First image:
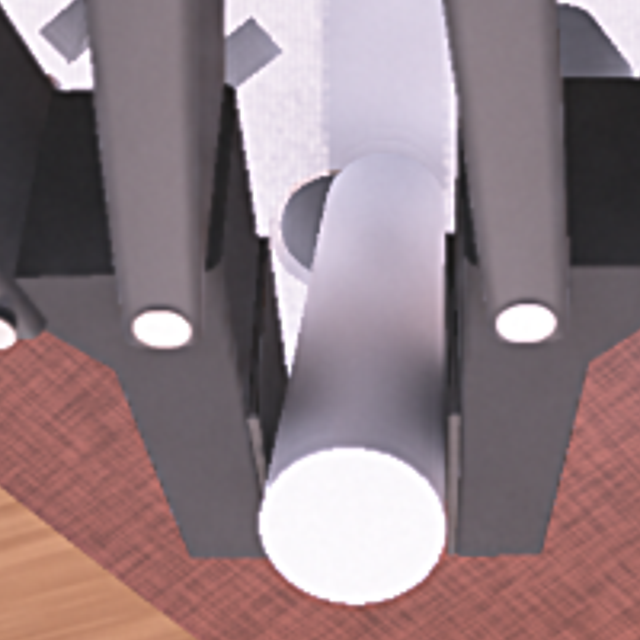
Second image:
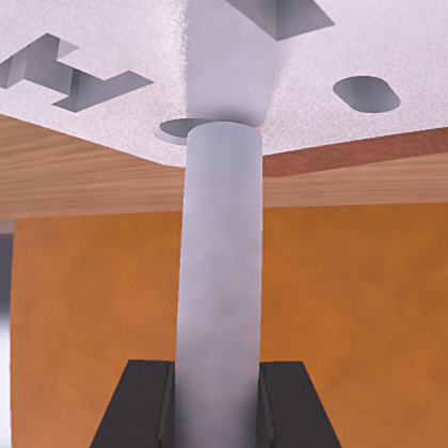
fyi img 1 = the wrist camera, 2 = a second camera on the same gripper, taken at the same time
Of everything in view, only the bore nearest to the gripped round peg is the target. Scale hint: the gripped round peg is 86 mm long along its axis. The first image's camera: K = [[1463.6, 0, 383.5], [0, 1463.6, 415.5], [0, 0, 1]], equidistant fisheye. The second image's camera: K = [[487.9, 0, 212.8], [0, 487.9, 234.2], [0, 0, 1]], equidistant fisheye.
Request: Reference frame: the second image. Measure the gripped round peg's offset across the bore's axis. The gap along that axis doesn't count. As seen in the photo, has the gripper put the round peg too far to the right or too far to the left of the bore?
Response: It has put it too far to the right.

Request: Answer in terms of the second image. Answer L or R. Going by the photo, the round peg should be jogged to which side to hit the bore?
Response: L

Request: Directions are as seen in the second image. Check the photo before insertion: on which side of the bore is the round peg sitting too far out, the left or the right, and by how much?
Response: The right, 7.4 mm

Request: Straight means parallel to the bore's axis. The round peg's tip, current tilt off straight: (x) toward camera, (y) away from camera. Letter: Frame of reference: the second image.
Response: y

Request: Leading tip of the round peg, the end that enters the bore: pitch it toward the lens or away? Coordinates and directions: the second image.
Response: Toward the lens

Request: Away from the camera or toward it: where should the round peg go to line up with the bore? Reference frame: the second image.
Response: Away from it
